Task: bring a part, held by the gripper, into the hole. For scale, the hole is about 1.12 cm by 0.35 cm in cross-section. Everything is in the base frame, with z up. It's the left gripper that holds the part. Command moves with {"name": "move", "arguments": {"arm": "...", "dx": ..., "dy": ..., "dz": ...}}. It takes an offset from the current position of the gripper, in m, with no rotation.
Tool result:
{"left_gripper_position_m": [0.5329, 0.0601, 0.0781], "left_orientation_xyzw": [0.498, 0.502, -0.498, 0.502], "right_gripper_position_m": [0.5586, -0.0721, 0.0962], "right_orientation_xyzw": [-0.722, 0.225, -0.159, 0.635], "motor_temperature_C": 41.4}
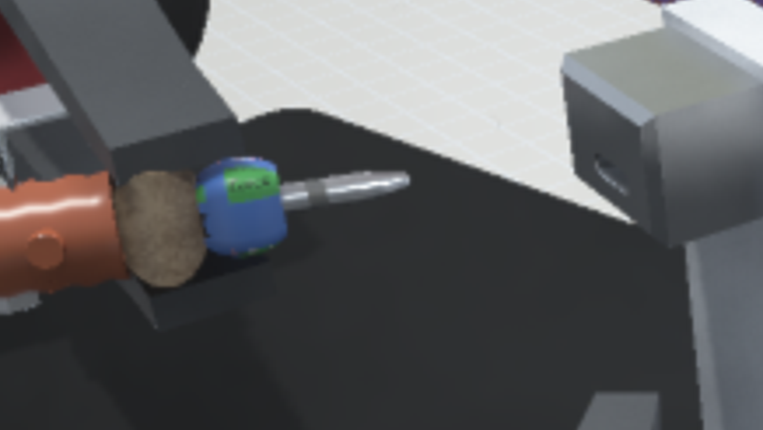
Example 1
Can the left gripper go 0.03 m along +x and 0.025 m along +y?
{"name": "move", "arguments": {"arm": "left", "dx": 0.0300, "dy": 0.0250, "dz": 0.0000}}

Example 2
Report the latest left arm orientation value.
[0.498, 0.502, -0.498, 0.502]
